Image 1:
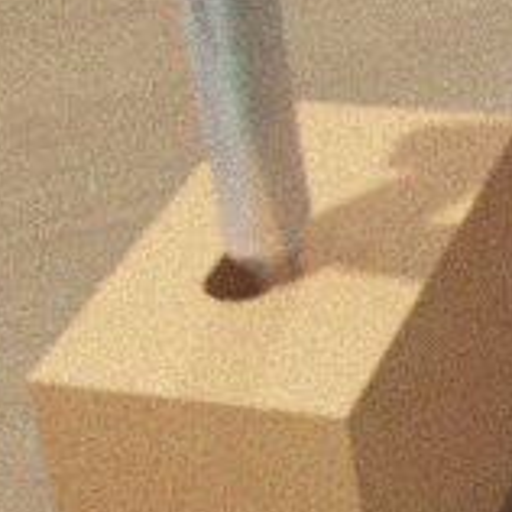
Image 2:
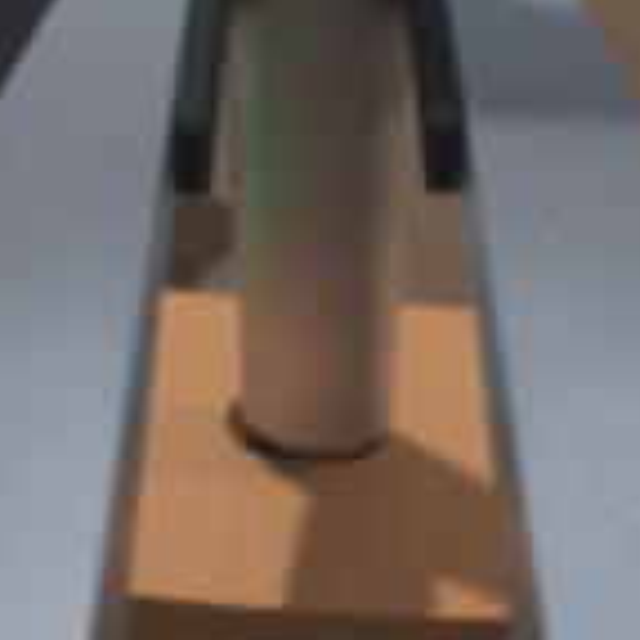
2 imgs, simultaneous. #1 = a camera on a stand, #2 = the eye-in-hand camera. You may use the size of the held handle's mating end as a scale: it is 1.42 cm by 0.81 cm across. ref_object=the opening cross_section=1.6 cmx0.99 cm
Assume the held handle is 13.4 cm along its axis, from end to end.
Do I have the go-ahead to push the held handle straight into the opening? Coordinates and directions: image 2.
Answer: Not yet. Roll the held handle 3.7 degrees counterclockwise, as seen from its top. Shift the held handle 1 mm left and 2 mm away from the camera. Then push it straight in.
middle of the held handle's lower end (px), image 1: [272, 254]
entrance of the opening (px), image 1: [252, 265]
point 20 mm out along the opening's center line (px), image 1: [227, 121]
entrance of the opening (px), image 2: [308, 421]
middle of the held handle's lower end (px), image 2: [317, 433]
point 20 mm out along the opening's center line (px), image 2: [307, 284]
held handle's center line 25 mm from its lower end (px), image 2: [317, 256]
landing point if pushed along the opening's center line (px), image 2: [317, 440]
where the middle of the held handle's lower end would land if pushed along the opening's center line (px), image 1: [273, 262]
